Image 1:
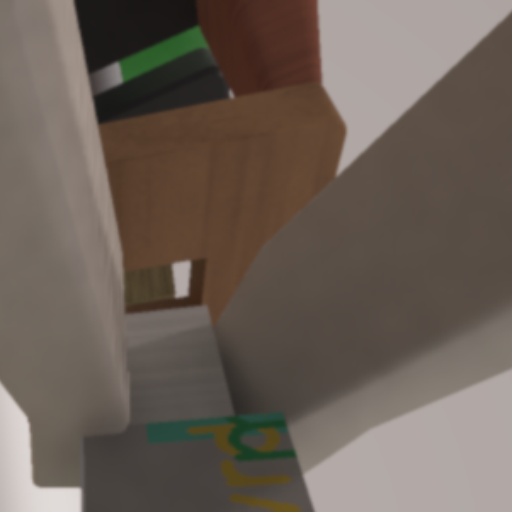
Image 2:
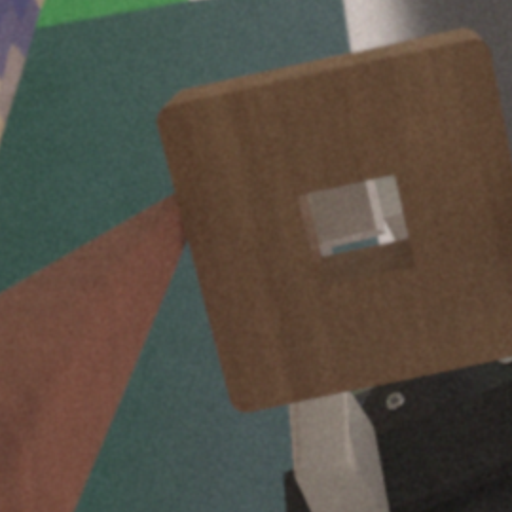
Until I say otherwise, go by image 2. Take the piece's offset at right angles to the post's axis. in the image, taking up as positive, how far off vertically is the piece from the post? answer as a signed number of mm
+4.5 mm
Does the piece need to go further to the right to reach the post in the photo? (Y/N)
N
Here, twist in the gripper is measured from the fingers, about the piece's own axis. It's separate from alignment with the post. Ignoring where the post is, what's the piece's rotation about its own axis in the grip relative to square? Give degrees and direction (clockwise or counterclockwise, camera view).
12° counterclockwise
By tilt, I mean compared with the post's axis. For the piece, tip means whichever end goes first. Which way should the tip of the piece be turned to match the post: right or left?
Left
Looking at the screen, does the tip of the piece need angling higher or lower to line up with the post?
Lower
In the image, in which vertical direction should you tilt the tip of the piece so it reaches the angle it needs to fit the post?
Down
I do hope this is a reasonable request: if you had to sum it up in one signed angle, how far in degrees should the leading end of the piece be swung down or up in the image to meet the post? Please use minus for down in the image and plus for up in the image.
-9°
